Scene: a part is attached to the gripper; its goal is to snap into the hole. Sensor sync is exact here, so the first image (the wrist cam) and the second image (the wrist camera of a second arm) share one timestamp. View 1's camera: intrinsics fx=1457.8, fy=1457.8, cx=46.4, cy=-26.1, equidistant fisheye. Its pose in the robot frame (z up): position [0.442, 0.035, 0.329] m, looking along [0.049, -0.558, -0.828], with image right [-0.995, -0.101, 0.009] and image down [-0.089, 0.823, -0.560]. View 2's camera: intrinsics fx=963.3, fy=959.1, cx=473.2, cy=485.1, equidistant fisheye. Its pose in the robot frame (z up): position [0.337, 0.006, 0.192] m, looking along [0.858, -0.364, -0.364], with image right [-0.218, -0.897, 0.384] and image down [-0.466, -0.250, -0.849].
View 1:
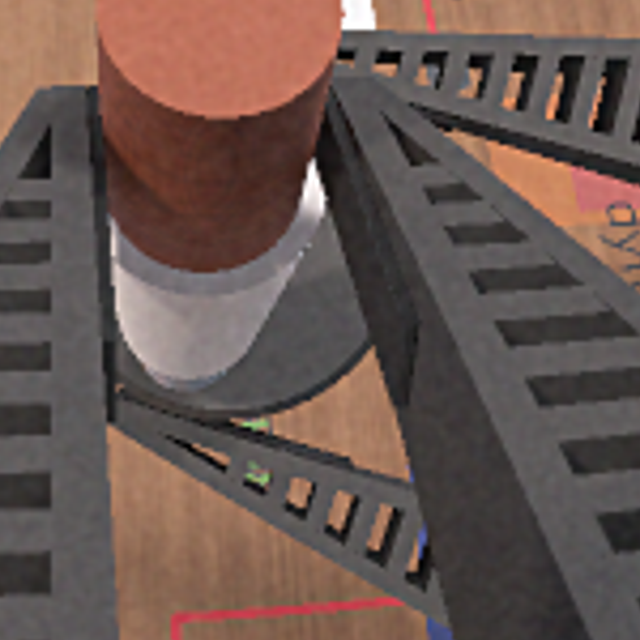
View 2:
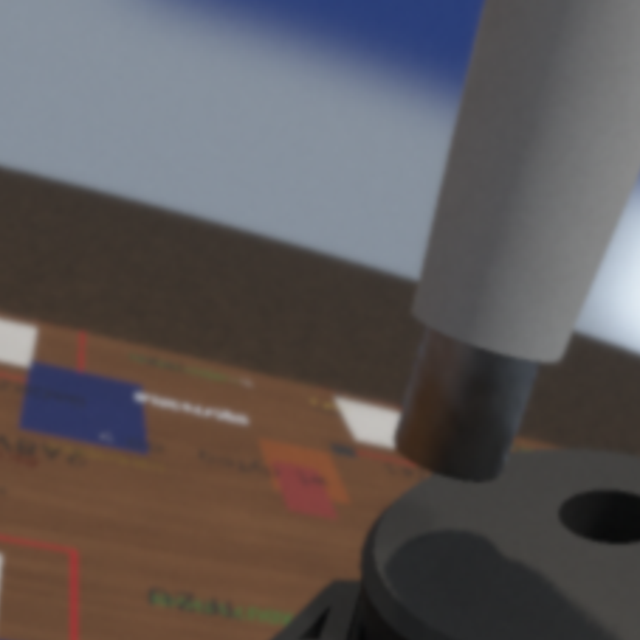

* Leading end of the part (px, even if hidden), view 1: (185, 344)
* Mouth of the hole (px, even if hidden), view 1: (203, 195)
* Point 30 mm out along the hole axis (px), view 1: (223, 184)
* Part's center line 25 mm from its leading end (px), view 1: (192, 284)
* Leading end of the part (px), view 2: (447, 458)
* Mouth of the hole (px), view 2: (612, 515)
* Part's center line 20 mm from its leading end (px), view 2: (502, 284)
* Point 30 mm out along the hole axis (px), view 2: (629, 267)
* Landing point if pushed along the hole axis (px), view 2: (448, 529)
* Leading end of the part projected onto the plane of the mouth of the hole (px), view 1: (181, 339)

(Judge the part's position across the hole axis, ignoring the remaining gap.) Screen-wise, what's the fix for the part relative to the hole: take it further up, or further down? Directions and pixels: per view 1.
Take it further up on the screen.

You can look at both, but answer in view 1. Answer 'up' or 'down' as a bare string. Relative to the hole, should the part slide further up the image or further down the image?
up

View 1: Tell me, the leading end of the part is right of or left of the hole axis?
Left

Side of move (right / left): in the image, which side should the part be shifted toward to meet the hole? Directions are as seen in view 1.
Right

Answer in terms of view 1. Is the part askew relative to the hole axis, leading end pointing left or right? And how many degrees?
2 degrees right

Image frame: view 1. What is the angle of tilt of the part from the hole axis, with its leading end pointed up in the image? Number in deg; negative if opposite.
-19

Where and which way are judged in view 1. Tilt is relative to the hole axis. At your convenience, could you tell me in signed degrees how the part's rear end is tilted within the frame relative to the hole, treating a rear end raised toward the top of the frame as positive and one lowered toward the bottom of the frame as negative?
+19°
